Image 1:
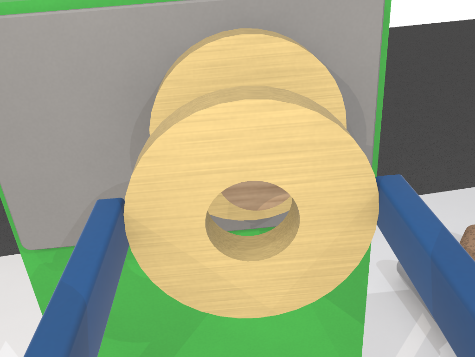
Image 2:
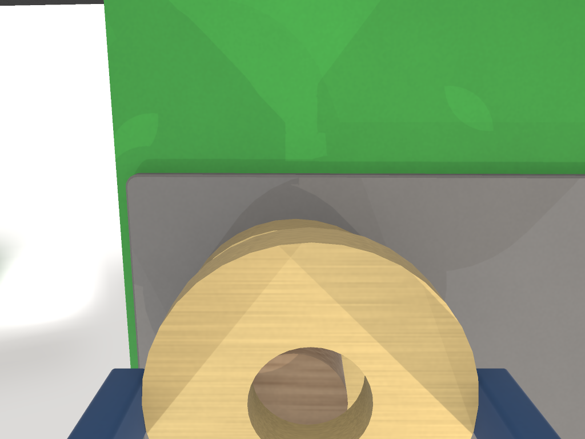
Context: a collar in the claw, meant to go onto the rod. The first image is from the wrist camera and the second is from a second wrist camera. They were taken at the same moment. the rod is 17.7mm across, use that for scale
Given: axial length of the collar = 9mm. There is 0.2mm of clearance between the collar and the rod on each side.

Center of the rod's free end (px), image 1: (258, 173)
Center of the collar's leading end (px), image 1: (249, 199)
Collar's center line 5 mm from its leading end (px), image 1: (251, 212)
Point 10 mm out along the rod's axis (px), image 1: (264, 196)
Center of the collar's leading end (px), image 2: (308, 374)
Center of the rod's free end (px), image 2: (293, 403)
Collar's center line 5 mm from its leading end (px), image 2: (309, 390)
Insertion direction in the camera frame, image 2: [0.02, -0.23, 0.97]
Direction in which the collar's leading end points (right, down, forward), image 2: [0.00, -0.23, 0.97]
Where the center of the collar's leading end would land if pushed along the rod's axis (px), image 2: (308, 372)
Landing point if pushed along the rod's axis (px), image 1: (248, 198)
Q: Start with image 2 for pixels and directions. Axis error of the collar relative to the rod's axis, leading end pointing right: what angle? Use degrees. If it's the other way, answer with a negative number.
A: -1.2
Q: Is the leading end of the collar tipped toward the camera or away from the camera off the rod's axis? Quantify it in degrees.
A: Away, 0.2°
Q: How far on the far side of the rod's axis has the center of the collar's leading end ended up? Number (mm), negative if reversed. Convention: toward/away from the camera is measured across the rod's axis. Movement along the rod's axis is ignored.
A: -5.6
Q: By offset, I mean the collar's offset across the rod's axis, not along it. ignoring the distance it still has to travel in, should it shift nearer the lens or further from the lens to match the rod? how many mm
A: further from the lens, 5.6 mm
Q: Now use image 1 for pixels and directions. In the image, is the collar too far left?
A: Yes
